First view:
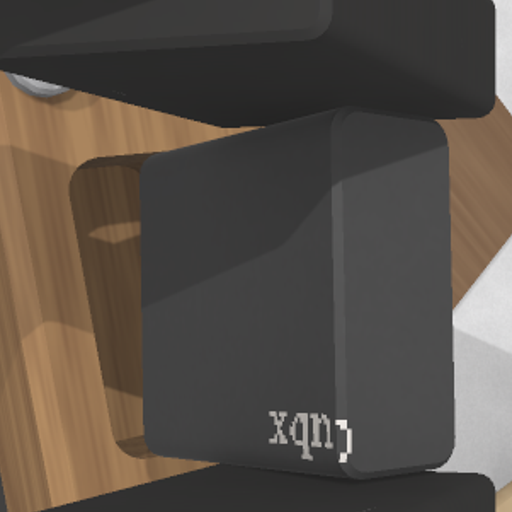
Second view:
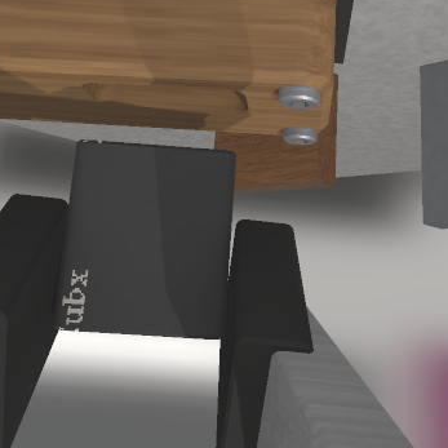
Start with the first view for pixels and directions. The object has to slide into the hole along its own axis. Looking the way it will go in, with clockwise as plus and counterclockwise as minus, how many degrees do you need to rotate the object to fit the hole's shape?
-10°
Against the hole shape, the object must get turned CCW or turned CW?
CCW
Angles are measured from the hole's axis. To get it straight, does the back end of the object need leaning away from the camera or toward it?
Toward the camera
